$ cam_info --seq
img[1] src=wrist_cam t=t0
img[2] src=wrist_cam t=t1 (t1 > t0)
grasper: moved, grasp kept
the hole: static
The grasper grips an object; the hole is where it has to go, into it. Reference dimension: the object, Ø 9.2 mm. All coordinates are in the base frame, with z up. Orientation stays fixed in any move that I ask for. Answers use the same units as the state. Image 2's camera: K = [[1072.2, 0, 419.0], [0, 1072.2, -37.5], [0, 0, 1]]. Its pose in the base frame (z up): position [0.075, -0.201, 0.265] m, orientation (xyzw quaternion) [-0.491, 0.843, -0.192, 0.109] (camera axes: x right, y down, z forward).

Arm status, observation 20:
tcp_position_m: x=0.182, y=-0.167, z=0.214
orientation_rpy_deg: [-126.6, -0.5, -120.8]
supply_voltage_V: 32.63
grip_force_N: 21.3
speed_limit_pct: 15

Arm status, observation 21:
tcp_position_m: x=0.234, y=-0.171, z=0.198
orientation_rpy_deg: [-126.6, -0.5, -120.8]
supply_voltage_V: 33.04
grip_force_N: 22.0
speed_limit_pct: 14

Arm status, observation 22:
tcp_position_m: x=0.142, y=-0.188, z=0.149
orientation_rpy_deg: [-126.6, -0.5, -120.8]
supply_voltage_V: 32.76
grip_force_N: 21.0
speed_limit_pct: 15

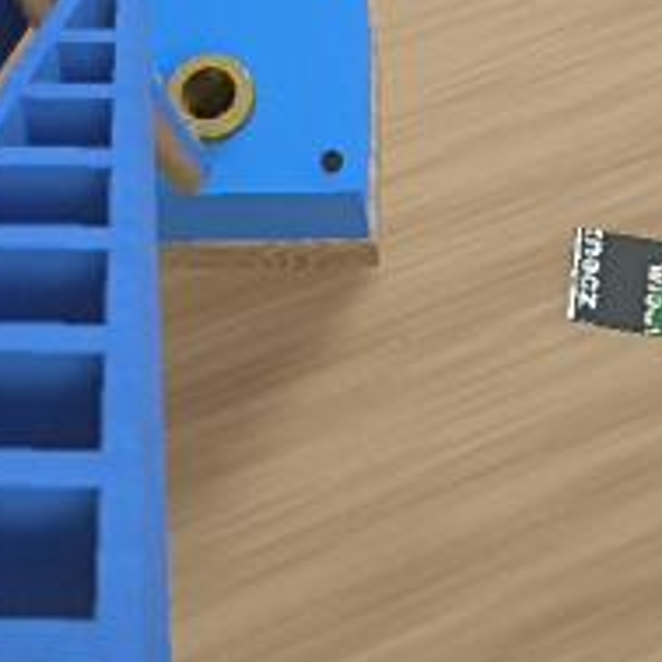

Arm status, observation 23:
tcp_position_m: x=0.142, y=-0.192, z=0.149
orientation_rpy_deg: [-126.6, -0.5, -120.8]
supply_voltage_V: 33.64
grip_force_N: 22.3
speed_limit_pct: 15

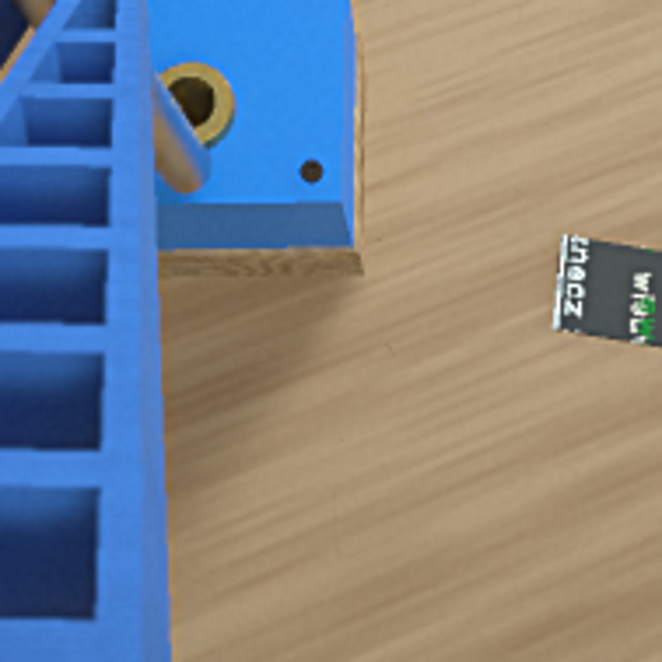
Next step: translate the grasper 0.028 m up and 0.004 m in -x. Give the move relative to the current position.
x=-0.004, y=0.000, z=0.028
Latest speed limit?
15%
